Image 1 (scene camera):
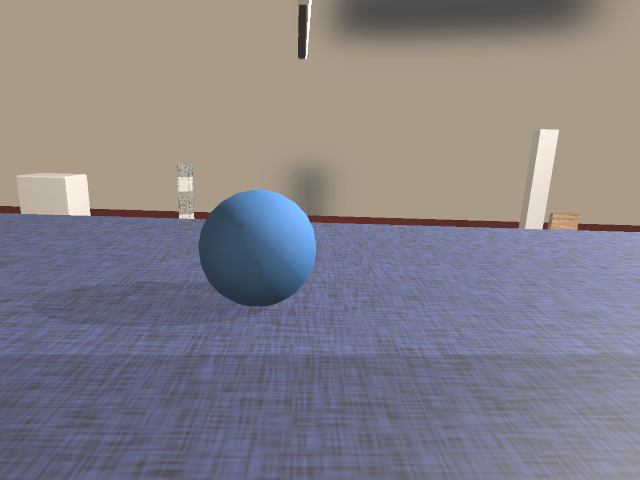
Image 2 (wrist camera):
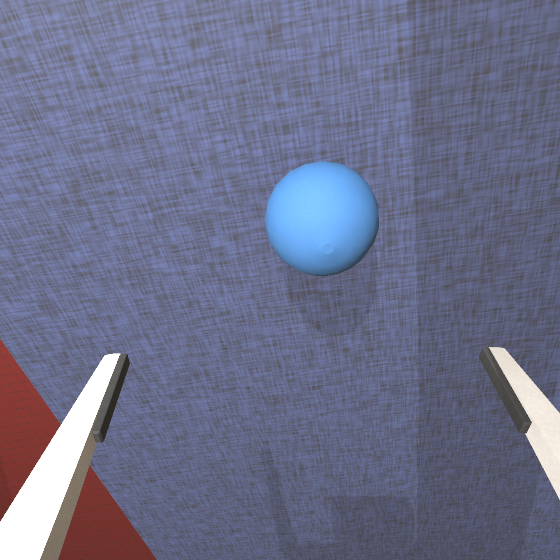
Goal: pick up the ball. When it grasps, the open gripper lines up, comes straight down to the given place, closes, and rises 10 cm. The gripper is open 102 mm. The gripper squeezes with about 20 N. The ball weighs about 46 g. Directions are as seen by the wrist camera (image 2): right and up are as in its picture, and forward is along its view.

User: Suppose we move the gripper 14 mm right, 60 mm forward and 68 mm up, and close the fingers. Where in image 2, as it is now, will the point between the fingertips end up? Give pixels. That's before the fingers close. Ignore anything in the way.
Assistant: [330, 169]

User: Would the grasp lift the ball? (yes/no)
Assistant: no
